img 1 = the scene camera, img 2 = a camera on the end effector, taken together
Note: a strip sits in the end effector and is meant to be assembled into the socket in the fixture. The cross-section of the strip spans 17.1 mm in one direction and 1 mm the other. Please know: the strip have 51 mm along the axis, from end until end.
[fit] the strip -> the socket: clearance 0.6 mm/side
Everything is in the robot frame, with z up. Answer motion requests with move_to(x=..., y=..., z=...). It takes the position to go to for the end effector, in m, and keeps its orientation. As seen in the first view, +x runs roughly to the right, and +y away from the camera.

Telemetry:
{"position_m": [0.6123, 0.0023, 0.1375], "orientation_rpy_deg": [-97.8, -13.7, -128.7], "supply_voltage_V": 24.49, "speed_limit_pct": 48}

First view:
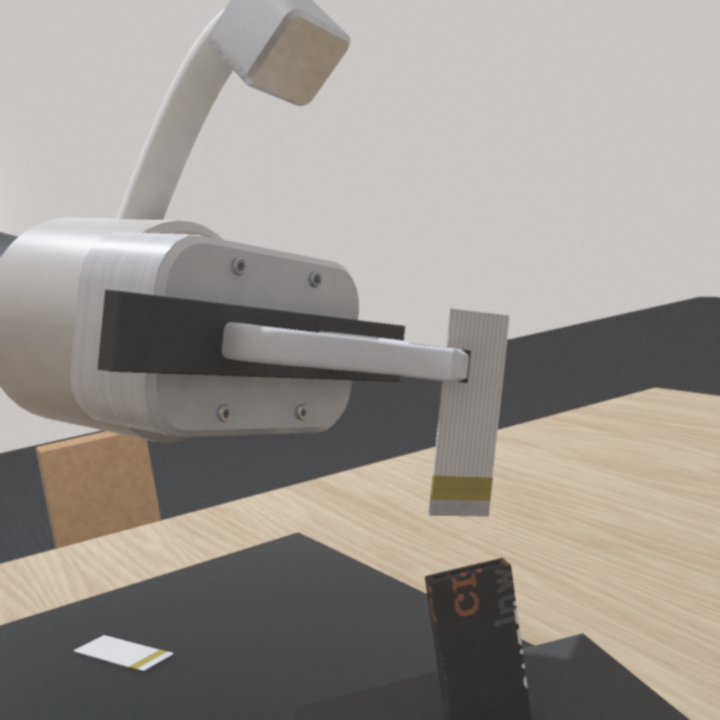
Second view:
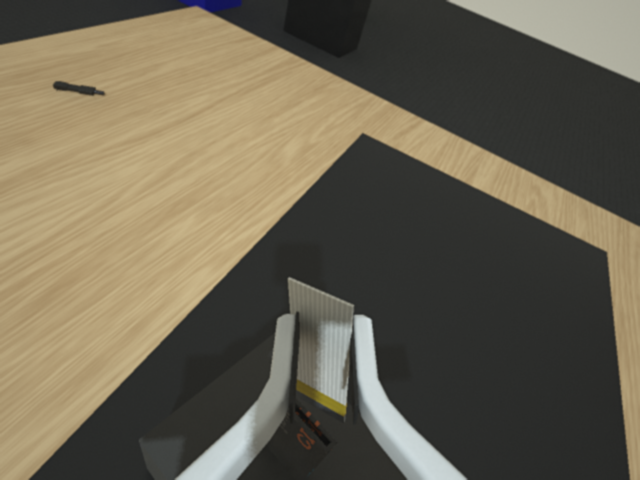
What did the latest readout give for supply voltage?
24.49 V
